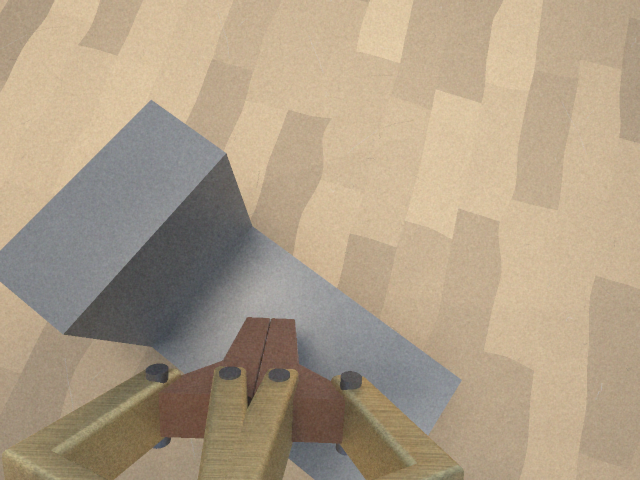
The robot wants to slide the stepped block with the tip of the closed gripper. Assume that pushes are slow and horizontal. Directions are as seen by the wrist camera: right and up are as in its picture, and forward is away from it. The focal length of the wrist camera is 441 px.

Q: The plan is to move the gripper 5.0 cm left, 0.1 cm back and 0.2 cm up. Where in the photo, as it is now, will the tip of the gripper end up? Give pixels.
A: (96, 327)

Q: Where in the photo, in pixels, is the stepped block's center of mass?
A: (222, 297)

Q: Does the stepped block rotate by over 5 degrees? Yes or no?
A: Yes

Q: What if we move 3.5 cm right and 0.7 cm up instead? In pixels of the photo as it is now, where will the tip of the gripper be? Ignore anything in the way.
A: (392, 309)

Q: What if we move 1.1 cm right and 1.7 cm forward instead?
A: (309, 323)
